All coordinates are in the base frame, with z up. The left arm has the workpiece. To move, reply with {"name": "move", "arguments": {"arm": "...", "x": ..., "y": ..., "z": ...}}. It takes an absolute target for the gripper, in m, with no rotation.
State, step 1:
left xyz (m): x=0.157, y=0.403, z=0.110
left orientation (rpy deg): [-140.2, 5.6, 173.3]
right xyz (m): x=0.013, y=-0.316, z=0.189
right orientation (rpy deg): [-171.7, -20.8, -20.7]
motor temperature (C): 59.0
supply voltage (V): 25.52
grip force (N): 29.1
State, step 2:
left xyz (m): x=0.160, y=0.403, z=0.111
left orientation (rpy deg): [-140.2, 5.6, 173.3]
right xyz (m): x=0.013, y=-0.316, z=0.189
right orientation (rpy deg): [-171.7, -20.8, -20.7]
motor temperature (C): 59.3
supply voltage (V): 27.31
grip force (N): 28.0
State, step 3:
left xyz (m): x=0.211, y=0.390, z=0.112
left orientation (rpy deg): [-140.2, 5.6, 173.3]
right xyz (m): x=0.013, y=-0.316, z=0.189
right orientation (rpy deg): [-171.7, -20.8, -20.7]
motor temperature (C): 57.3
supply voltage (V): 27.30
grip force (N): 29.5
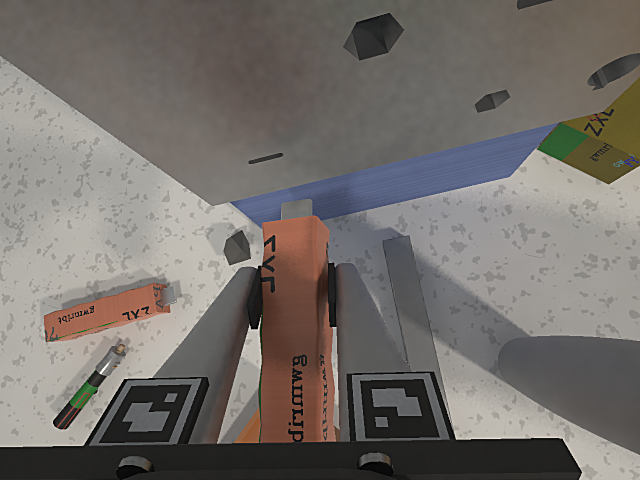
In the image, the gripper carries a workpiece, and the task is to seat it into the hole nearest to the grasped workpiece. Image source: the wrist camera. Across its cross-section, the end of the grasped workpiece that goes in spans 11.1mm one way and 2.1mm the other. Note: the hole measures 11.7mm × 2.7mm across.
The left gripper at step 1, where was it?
x=0.157, y=0.403, z=0.110
